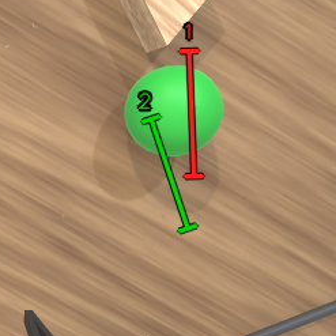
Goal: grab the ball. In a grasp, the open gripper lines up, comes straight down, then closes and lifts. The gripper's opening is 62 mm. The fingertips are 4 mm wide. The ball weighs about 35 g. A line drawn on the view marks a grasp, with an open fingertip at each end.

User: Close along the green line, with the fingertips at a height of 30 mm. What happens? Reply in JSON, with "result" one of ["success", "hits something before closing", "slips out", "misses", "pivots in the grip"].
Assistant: {"result": "hits something before closing"}
